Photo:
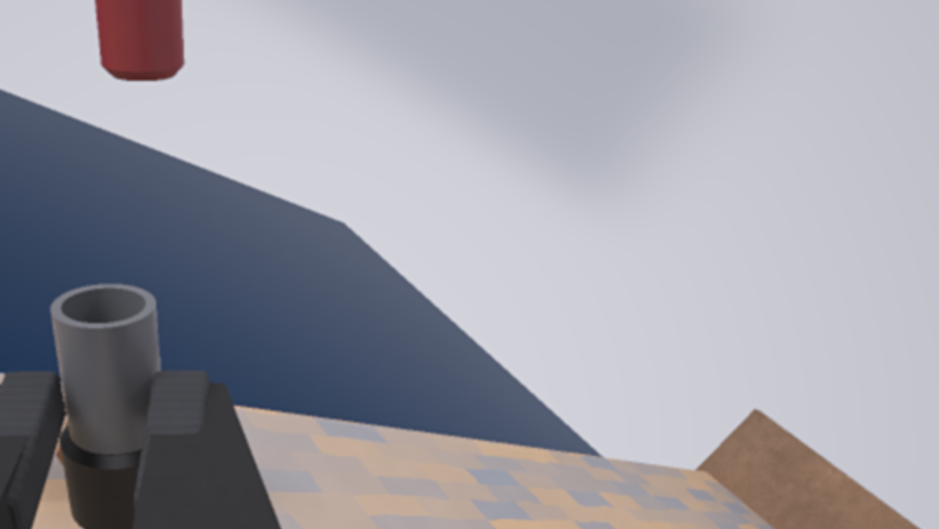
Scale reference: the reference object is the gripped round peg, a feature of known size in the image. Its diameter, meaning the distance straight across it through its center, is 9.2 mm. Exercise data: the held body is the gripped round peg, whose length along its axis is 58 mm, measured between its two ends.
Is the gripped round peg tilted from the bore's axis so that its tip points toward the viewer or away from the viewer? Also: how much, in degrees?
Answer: 0 degrees

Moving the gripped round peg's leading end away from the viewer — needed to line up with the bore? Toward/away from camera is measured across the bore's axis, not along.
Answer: No

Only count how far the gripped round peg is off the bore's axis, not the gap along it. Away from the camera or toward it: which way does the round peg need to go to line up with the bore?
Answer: toward

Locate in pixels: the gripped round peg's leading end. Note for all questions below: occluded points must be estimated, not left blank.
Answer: (143, 75)

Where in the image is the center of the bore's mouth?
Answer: (103, 304)

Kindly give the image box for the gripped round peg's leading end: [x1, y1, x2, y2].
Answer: [112, 70, 174, 81]

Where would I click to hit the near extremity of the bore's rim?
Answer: (104, 323)

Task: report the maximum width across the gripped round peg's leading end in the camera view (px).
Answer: 62 px

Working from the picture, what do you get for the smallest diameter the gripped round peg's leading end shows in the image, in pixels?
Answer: 11 px

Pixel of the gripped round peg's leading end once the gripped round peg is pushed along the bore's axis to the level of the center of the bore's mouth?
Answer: (157, 282)

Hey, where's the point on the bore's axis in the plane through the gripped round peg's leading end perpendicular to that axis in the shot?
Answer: (79, 87)

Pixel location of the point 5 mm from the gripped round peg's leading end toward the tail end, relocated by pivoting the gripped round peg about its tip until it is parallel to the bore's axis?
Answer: (140, 25)
